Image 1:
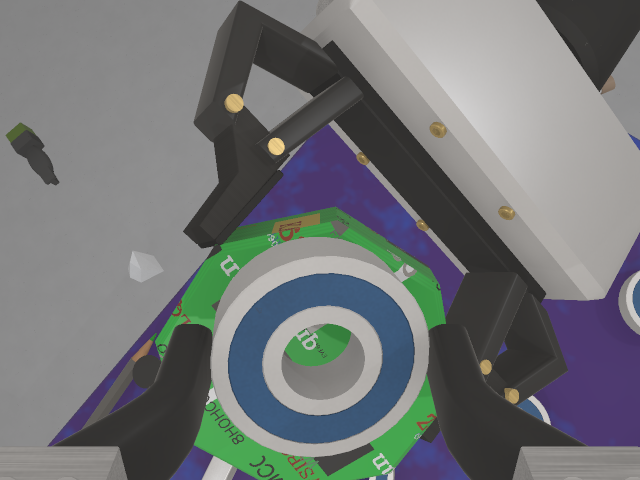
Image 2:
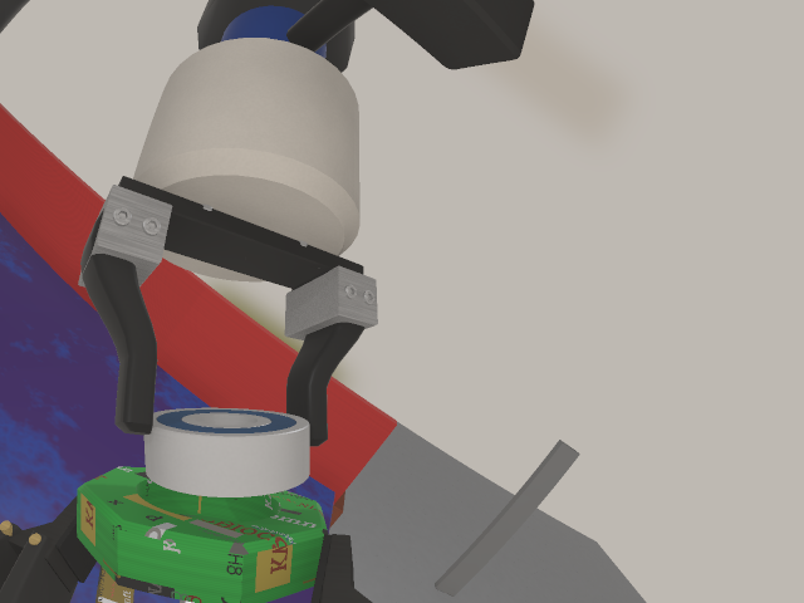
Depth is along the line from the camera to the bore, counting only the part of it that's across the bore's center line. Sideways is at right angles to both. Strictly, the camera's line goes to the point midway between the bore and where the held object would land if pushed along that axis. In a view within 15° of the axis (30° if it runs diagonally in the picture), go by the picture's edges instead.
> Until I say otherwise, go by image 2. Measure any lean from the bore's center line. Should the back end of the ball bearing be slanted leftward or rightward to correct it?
It should be slanted rightward.

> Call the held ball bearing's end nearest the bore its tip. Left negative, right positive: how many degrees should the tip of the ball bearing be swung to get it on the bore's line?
-7°

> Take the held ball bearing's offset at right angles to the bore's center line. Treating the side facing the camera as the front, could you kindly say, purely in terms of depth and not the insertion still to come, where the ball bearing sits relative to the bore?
In front of it

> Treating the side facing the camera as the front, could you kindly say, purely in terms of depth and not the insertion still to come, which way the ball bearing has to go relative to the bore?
Toward the back

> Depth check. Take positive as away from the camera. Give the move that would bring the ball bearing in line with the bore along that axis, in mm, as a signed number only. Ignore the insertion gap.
+17.3

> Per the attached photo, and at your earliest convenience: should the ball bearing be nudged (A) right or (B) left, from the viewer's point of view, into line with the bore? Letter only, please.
B

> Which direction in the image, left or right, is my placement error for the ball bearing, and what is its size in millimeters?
Right, 5.2 mm

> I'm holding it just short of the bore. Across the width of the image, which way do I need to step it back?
To the left.

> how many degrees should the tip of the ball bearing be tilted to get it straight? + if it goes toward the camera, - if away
+4°

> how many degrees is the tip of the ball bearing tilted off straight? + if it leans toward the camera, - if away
-4°

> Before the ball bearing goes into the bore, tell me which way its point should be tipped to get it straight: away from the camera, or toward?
Toward
